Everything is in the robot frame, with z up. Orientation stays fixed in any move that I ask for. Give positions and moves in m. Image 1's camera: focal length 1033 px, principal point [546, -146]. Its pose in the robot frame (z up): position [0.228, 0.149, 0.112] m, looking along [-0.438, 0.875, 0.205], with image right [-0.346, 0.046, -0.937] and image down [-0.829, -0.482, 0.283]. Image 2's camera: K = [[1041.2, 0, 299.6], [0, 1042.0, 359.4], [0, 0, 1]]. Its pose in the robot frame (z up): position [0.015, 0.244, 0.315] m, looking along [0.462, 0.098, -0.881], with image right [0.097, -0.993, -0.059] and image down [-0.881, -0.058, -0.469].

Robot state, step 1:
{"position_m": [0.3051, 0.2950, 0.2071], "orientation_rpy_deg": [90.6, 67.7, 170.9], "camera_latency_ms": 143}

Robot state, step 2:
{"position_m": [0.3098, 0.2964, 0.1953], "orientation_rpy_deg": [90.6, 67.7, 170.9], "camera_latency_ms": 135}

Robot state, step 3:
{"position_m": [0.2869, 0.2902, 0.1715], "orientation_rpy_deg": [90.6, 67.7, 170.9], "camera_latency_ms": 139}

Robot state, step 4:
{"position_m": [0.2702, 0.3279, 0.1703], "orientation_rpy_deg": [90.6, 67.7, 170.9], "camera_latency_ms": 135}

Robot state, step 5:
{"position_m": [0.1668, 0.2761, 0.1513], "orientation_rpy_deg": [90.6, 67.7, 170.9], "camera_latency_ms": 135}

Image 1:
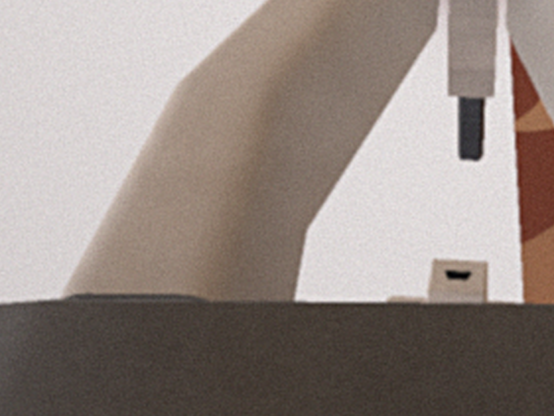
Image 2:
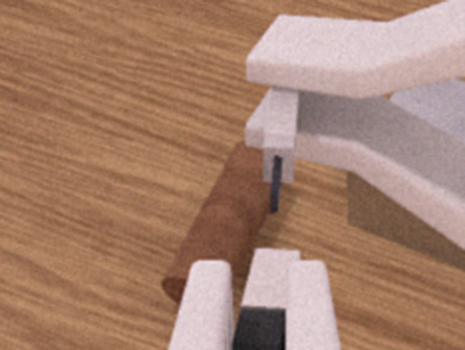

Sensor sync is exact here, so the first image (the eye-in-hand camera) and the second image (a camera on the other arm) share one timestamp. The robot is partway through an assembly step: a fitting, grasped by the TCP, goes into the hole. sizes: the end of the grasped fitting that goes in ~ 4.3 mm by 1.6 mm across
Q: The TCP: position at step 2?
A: [0.3098, 0.2964, 0.1953]
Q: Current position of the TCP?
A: [0.1668, 0.2761, 0.1513]
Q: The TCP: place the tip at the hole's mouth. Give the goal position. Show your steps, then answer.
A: Now at [0.1668, 0.2761, 0.1513]
Move by [-0.0204, -0.0038, 0.0101]
x: 0.1668 - 0.0204 = 0.1464
y: 0.2761 - 0.0038 = 0.2723
z: 0.1513 + 0.0101 = 0.1614
=> [0.1464, 0.2723, 0.1614]
